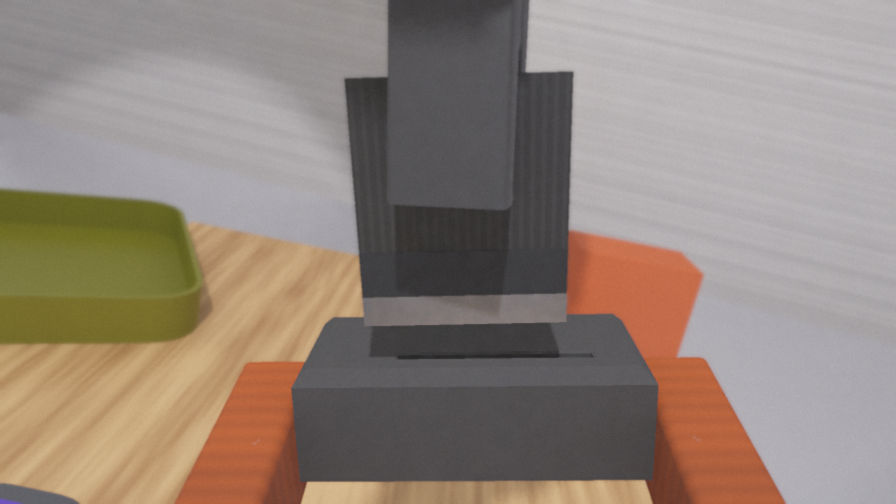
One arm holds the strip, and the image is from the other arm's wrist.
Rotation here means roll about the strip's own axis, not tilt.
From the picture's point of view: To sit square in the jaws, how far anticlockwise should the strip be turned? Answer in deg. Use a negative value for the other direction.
-9

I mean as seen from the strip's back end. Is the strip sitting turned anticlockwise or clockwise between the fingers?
Anticlockwise
